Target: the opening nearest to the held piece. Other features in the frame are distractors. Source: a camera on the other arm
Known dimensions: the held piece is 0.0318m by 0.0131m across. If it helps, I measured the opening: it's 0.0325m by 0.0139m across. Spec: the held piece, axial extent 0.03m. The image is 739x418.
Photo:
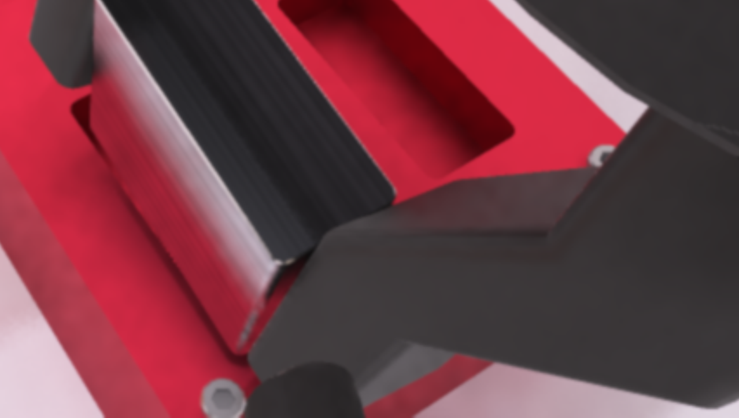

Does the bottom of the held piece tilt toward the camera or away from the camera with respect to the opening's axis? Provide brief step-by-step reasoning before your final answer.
If it were straight, the held piece would be seen about 29° from end-on
It's seen about 22° from end-on
Its top leans 29 - 22 = 7° toward the camera, so its bottom points away from the camera
=> away
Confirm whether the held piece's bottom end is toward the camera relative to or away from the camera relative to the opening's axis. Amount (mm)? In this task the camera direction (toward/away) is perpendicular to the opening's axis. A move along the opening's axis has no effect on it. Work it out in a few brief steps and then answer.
Bottom at (206, 206), opening at (182, 177)
Gap along the axis ≈ 6.1 mm
Pushed straight in, it lands at (203, 232)
Its miss has a component of 52.0 px toward the camera
Scale that way ≈ 7.48 px/mm
Offset = 52.0 / 7.48 = 7.0 mm
=> toward, 7.0 mm
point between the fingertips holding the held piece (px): (221, 185)
